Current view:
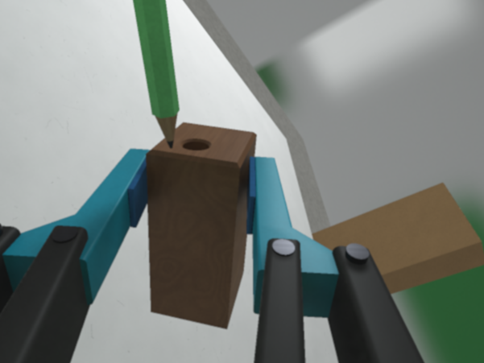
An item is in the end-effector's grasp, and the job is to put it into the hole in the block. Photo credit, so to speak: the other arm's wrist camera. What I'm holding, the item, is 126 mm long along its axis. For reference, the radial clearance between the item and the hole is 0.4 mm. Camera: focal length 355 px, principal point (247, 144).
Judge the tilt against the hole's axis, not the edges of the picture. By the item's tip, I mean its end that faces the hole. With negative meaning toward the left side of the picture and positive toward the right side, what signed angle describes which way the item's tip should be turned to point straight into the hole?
-7°
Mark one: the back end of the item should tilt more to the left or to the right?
right
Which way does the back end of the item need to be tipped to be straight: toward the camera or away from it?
The back end needs to be tipped away from the camera.
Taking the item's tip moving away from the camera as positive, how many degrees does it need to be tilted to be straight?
-7°
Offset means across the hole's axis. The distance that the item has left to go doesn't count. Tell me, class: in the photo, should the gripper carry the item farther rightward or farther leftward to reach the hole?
It should carry it farther rightward.
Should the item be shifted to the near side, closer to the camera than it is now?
No
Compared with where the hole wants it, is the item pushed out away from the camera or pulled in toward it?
Pulled in
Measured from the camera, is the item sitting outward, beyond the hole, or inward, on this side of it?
Inward
